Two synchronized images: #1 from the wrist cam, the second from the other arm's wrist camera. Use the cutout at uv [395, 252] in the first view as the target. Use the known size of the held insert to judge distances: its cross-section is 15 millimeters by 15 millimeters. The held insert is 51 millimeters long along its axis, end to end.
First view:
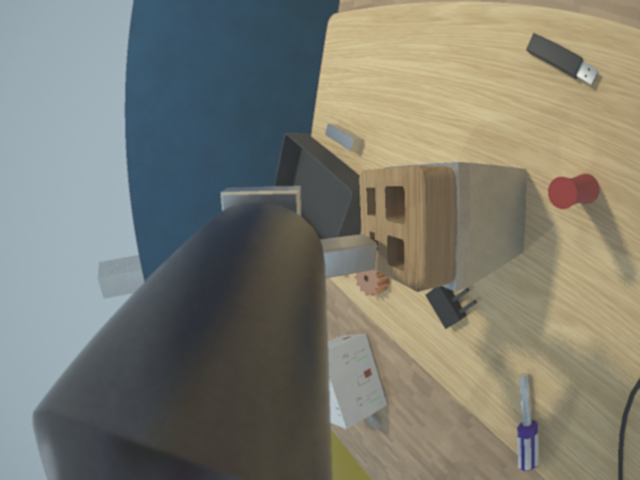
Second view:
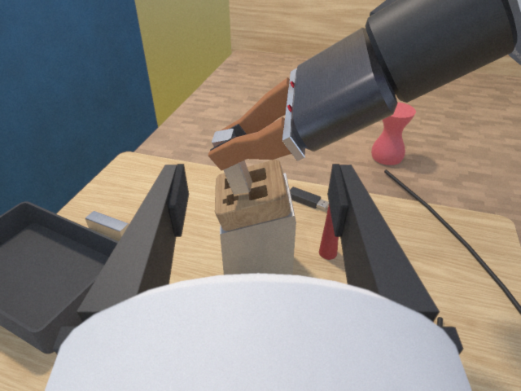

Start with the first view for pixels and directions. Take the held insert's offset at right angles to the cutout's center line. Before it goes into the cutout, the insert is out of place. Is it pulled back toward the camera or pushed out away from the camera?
Pushed out

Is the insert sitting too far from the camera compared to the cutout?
Yes

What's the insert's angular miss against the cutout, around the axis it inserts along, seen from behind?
10.5 degrees clockwise

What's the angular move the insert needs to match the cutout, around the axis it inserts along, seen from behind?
10.5 degrees counterclockwise

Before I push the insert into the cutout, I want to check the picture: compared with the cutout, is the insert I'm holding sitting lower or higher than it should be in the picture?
higher

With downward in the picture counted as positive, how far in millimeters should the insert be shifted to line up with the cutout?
+2.5 mm

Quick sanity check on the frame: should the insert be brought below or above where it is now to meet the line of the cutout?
Below
